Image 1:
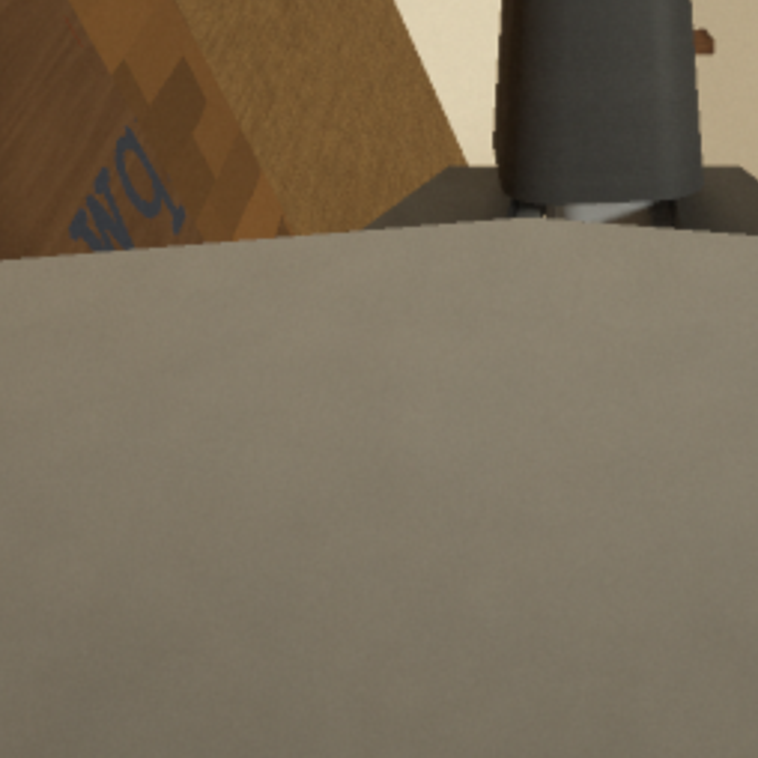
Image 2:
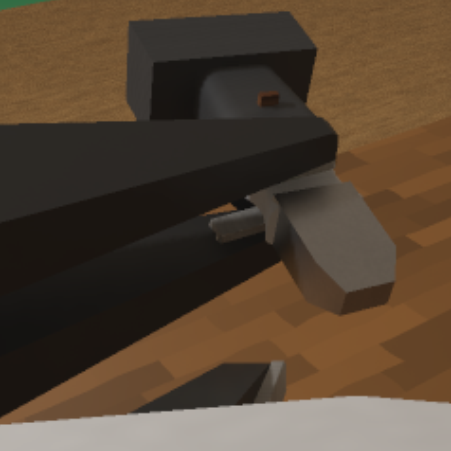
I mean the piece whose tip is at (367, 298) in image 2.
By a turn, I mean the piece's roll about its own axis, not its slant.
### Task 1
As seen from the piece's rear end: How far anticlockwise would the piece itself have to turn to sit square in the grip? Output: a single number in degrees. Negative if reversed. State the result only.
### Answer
-8

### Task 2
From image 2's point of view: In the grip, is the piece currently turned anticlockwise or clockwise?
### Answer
Clockwise

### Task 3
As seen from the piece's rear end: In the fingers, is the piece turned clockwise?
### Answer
No
